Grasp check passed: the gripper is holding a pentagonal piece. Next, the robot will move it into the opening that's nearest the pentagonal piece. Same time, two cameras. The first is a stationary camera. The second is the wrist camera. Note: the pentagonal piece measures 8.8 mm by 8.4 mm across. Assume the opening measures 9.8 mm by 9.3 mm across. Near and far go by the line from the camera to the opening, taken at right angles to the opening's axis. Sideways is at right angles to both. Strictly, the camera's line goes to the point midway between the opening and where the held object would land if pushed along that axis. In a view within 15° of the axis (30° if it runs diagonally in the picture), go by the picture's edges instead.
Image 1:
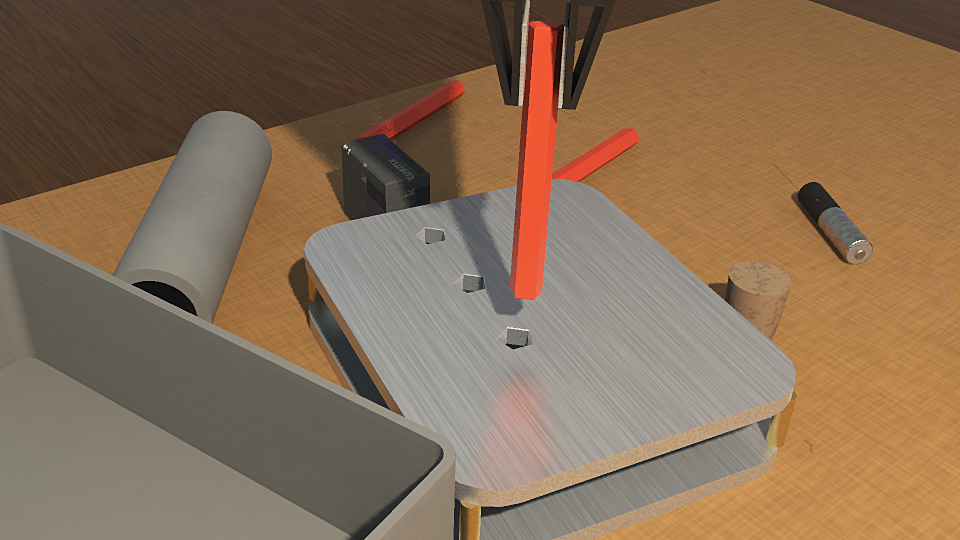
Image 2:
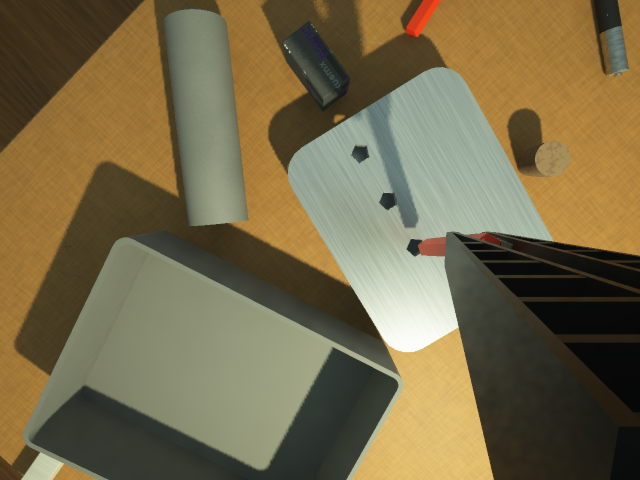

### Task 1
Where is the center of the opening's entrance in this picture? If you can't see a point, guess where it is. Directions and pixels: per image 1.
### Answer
(515, 337)
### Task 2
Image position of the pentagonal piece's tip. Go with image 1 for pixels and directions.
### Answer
(525, 293)
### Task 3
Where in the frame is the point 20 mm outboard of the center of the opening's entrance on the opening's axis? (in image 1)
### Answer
(519, 278)
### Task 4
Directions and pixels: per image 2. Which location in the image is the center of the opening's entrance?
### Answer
(415, 247)
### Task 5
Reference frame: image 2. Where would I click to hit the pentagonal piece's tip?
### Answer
(426, 247)
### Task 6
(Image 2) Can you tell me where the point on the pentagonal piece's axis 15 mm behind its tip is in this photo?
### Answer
(435, 247)
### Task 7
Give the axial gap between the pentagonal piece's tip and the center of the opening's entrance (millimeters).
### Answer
14.3 mm
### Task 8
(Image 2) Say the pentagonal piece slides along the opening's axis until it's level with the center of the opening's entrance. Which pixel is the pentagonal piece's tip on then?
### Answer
(419, 244)
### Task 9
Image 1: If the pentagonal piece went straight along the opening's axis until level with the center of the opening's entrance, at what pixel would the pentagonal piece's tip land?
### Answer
(522, 335)
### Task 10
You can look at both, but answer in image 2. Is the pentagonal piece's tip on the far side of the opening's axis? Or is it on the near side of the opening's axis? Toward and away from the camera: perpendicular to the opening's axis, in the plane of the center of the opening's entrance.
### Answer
Far side
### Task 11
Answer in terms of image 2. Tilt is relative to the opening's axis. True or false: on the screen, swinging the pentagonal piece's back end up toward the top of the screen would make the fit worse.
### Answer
True
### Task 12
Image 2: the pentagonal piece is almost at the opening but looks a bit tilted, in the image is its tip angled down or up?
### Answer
its tip is angled down.
